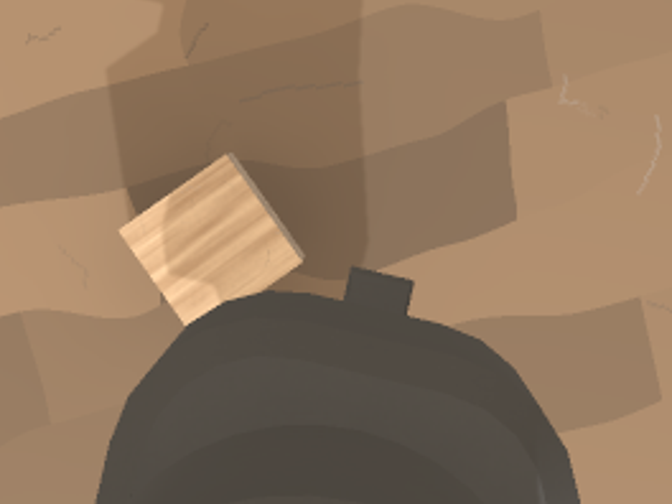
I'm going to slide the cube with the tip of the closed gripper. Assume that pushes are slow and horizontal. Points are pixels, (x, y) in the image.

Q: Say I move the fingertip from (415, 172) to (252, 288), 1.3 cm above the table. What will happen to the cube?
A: It slides, and turns clockwise by about 50° (seen from above).
